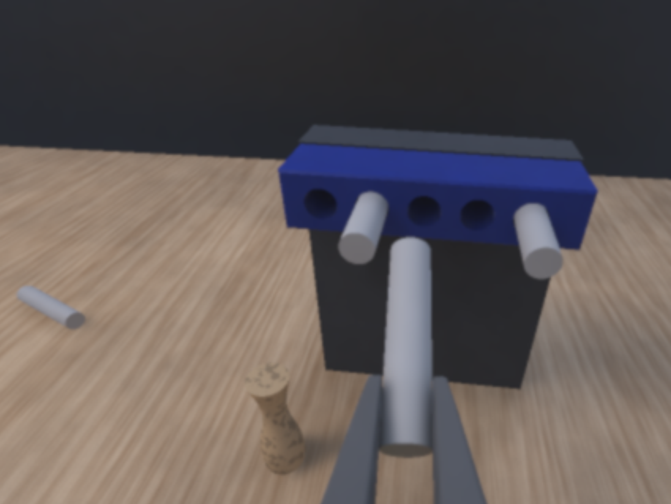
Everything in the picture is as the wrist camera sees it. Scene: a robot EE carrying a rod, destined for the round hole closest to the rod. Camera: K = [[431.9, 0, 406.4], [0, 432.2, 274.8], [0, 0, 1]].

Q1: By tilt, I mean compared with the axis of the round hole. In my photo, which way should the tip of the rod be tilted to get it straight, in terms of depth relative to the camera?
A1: Away from the camera

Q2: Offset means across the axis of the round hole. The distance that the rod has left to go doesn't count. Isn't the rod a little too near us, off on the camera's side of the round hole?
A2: Yes

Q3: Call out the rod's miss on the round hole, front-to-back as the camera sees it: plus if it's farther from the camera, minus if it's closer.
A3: -5 mm

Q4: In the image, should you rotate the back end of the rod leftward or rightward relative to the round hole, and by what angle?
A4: Leftward, 6°

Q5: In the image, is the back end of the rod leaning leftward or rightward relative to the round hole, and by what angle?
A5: Rightward, 6°

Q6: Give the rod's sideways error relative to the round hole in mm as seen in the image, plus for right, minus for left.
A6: -2 mm

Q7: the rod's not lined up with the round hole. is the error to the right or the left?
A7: to the left

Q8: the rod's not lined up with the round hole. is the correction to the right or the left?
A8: to the right
